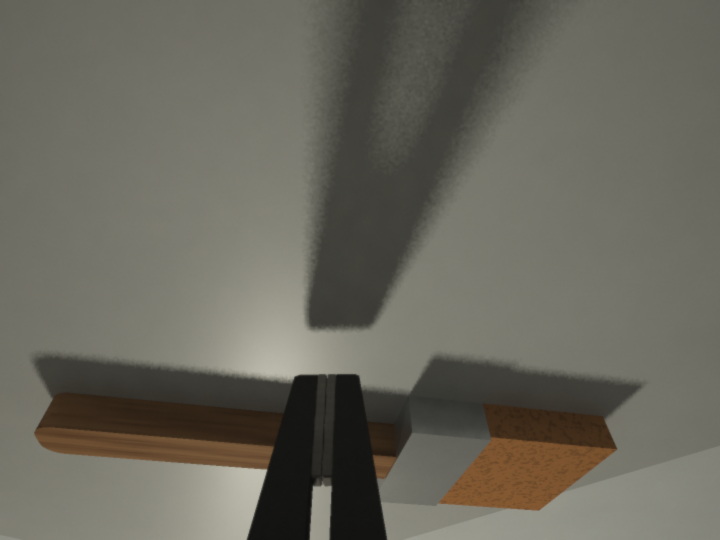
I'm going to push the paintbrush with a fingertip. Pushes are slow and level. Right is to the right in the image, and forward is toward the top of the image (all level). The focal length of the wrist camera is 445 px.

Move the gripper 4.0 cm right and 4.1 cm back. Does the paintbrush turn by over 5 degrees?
Yes
